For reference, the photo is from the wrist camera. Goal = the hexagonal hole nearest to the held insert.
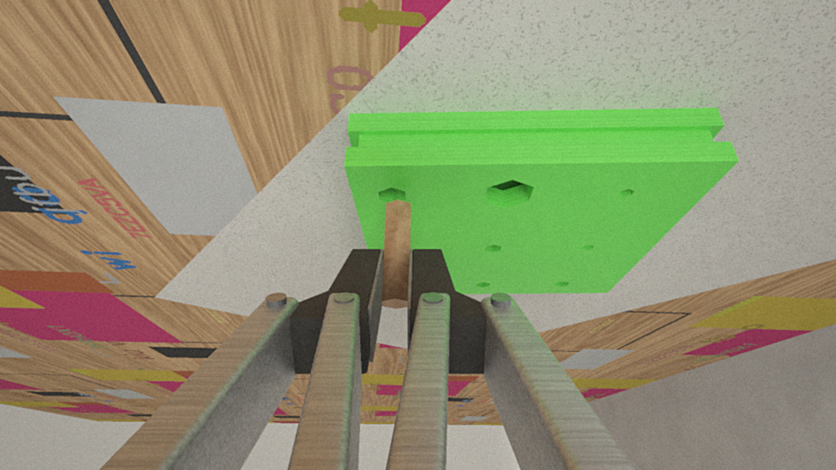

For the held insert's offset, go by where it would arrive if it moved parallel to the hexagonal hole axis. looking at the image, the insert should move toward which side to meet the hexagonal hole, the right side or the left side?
the left side

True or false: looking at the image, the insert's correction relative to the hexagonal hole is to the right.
False

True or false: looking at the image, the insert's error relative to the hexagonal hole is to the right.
True
